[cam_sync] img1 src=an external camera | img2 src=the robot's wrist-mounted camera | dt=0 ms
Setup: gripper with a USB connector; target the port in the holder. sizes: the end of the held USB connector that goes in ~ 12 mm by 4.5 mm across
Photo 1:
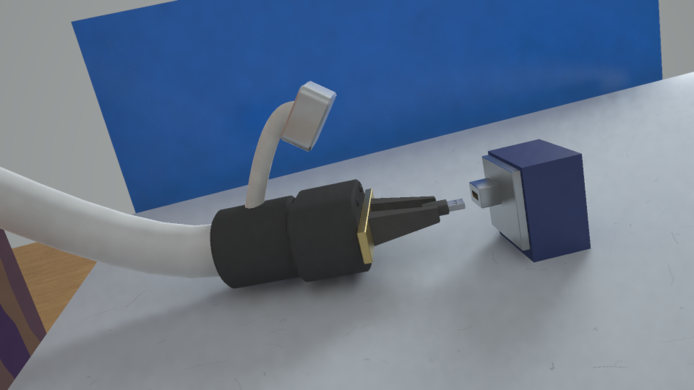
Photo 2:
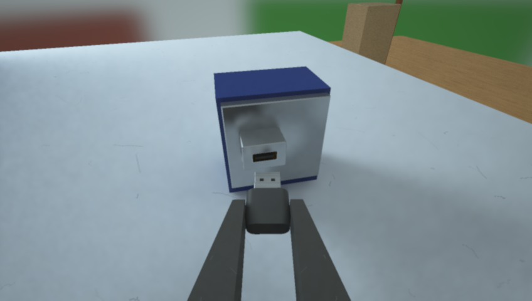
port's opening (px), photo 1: [475, 195]
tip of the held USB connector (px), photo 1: [464, 203]
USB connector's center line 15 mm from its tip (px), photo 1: [443, 207]
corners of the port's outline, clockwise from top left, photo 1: [471, 189], [477, 194], [478, 200], [472, 196]
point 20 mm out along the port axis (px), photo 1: [448, 201]
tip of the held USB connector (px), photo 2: [267, 175]
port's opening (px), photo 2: [264, 156]
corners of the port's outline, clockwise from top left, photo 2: [252, 154], [277, 151], [277, 159], [252, 162]
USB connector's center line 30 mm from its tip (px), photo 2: [267, 228]
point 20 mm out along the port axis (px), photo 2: [273, 183]
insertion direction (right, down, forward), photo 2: [-0.20, -0.57, 0.80]
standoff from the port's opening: 9.0 mm
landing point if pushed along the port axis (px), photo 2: [263, 163]
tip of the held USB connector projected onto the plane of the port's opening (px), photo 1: [475, 200]
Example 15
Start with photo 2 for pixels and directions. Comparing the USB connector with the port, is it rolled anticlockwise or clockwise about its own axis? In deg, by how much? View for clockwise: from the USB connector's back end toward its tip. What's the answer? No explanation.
0 degrees
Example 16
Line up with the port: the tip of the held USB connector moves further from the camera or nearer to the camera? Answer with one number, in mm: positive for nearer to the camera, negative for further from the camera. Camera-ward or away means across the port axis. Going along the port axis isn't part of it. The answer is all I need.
4.2
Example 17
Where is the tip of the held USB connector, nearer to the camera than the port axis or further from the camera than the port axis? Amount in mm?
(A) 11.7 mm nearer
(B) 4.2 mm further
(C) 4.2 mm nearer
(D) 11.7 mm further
B
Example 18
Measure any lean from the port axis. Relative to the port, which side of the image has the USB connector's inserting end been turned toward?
Right
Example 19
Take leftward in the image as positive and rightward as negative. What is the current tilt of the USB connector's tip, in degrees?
-11°
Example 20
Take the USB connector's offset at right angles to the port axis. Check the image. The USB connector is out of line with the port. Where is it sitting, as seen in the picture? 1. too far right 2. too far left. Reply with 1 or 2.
2
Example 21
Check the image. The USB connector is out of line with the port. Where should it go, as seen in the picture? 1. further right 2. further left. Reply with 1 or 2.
1
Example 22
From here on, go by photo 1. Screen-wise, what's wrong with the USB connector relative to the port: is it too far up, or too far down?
It's too far down on the screen.
